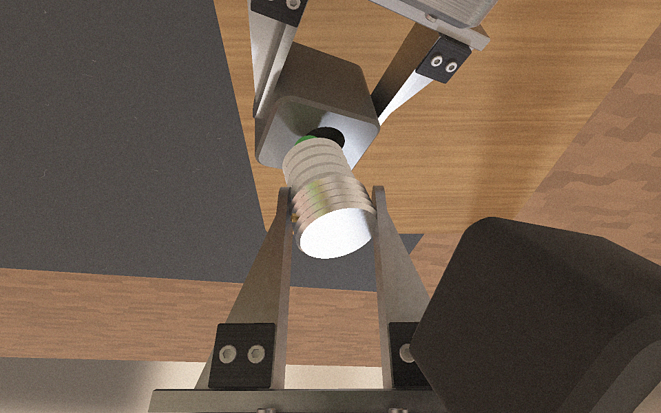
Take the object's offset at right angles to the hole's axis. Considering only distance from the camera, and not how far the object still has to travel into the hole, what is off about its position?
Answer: It is too close to the camera
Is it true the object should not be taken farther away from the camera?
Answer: No
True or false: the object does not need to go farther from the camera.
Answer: False
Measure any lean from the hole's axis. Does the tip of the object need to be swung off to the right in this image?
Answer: Yes.
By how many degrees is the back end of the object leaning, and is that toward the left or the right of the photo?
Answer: 8°, toward the right.
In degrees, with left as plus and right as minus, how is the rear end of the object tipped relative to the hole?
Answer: -8°
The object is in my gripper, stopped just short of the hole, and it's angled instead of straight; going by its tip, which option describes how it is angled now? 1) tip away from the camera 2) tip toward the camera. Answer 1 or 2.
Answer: 1
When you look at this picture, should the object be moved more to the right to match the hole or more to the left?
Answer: right
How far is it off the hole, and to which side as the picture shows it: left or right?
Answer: 8 mm to the left
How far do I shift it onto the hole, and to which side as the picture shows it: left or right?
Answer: 8 mm to the right
